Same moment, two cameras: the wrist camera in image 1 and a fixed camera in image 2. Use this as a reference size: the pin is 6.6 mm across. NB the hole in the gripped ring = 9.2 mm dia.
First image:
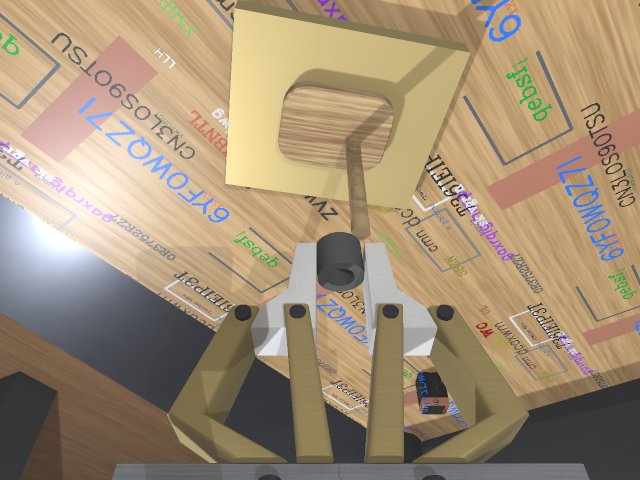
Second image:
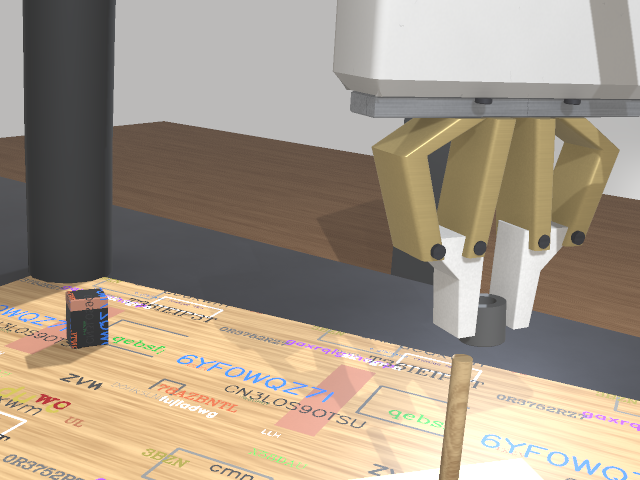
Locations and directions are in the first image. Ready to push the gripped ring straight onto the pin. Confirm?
No. Tilt the gripped ring's rear end 3 degrees left and 5 degrees closer to the camera, pivoting on its leading end. Move the gripped ring 8.1 mm right. Then slide it straight on.
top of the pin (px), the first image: (360, 233)
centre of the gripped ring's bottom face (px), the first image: (337, 246)
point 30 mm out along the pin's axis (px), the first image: (367, 302)
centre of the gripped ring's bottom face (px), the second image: (481, 339)
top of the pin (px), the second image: (462, 357)
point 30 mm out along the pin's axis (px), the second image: (472, 269)
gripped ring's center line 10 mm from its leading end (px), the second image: (482, 309)
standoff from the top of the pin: 4.9 mm
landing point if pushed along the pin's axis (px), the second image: (479, 352)
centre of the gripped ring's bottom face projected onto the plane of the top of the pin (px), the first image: (337, 236)
